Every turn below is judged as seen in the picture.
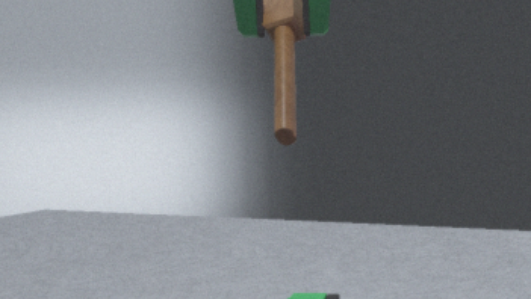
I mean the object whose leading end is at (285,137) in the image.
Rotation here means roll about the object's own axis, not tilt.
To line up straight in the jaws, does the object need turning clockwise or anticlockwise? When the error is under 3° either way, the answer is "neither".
clockwise
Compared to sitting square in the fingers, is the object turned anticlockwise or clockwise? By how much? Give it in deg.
20° anticlockwise
